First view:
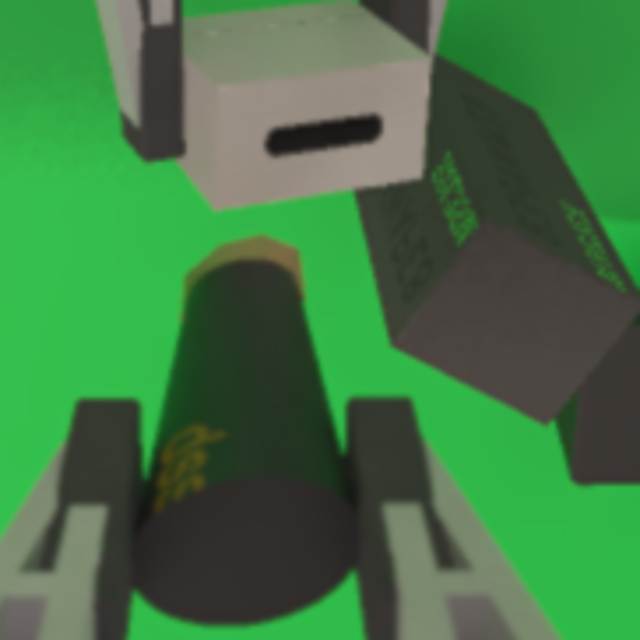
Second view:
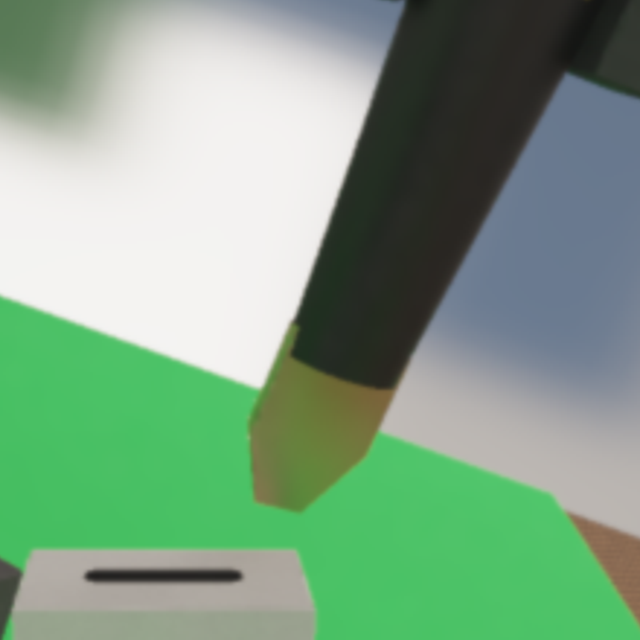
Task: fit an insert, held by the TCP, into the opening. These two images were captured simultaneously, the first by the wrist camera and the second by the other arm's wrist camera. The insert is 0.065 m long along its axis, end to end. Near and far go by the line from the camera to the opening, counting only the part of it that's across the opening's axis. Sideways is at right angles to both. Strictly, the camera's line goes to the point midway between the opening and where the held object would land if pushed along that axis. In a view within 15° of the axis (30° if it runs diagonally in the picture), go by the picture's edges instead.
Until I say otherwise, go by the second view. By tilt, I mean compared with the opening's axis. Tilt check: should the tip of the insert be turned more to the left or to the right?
right
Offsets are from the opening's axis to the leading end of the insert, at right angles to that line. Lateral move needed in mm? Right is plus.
-11.3 mm
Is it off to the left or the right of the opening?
right
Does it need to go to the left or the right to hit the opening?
left
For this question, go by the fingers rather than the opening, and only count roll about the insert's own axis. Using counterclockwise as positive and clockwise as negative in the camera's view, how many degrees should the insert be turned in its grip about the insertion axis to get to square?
-14°
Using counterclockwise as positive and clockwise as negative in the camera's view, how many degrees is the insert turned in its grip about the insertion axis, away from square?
+14°
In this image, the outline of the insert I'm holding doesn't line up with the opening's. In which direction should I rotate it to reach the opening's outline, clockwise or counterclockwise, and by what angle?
Clockwise, 14°.
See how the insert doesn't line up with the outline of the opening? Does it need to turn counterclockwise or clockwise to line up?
clockwise
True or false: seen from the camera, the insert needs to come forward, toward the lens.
True
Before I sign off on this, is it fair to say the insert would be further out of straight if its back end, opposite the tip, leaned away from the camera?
No
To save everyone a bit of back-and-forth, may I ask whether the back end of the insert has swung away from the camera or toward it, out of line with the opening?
Toward
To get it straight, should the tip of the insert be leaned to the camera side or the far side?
Lean it 6° to the camera side.
